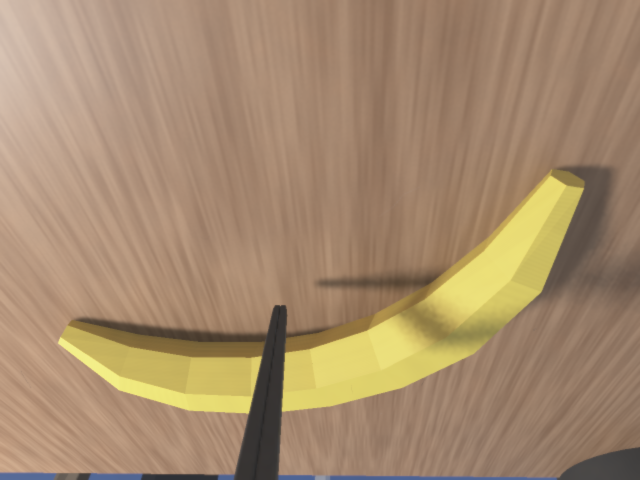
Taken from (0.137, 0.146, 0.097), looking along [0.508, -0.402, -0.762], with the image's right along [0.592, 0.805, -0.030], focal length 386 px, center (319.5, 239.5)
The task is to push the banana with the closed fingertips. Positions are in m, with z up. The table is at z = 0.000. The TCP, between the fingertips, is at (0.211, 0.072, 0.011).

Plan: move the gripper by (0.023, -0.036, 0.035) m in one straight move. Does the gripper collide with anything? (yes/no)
no

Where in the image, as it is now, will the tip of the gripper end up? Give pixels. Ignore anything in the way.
(232, 460)

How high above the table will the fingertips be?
0.046 m

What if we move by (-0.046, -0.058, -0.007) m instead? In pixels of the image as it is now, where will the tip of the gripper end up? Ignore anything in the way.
(76, 282)

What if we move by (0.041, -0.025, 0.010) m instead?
(295, 402)
